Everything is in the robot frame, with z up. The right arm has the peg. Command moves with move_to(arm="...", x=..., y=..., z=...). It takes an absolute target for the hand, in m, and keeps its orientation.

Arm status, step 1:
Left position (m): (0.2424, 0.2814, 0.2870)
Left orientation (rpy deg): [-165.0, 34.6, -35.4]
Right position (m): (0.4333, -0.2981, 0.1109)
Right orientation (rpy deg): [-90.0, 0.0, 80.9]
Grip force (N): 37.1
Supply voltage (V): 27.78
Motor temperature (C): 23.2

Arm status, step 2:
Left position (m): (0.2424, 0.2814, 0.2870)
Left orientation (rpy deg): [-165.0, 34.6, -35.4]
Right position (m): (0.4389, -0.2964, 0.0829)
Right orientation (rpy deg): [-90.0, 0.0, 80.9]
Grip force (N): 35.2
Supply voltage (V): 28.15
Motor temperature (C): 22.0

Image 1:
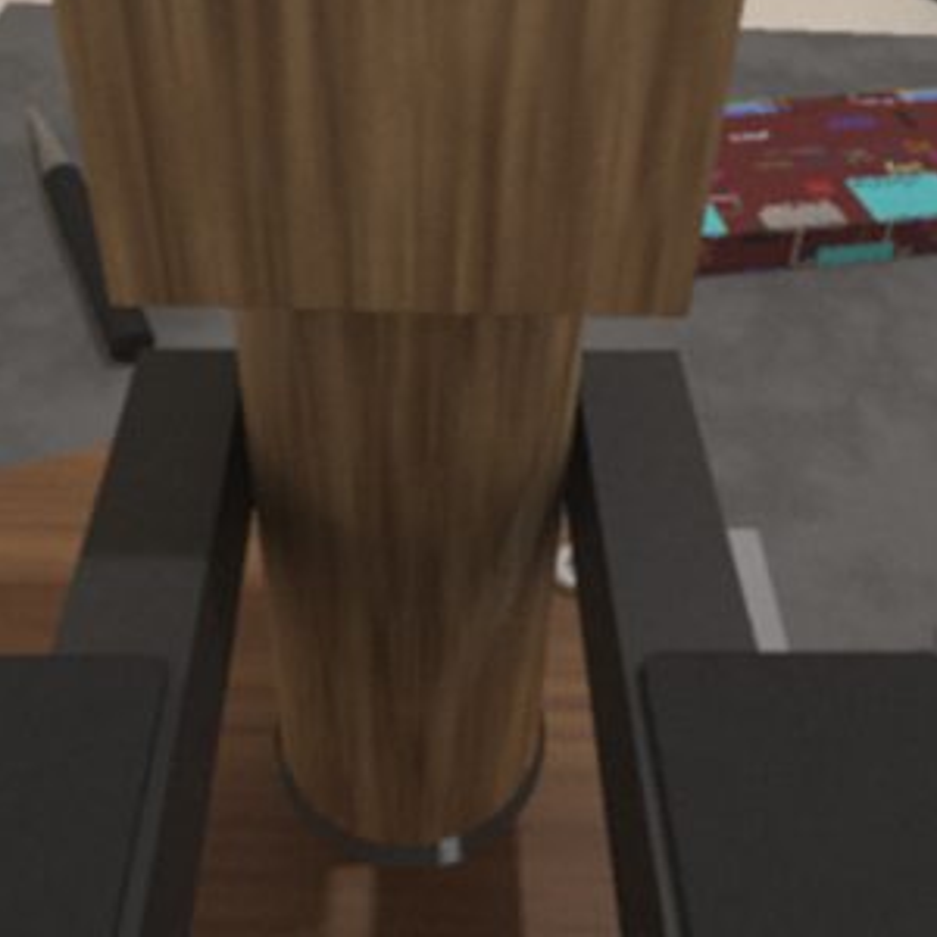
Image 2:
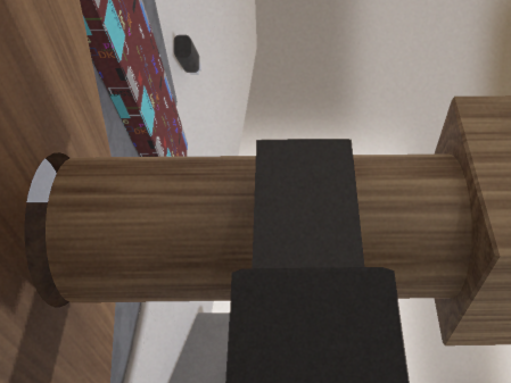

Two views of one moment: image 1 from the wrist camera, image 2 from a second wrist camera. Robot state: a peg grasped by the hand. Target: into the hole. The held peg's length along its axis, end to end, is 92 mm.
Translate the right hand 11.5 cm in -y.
move_to(arm="right", x=0.4389, y=-0.4114, z=0.0829)
